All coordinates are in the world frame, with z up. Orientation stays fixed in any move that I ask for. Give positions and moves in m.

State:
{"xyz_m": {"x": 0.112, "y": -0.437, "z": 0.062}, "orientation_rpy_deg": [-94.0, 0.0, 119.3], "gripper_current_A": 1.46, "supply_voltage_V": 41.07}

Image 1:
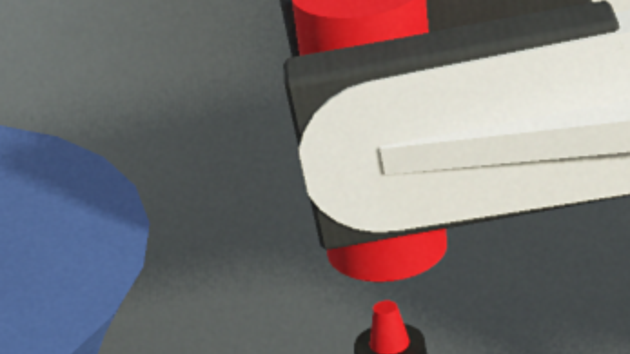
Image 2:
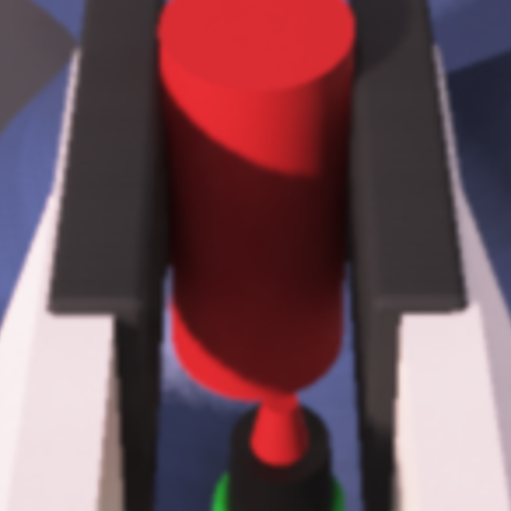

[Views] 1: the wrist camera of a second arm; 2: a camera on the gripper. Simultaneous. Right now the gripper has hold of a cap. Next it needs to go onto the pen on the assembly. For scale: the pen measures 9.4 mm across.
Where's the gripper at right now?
{"x": 0.112, "y": -0.437, "z": 0.062}
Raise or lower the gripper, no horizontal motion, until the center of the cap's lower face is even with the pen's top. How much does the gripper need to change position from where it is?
{"x": 0.000, "y": 0.000, "z": -0.009}
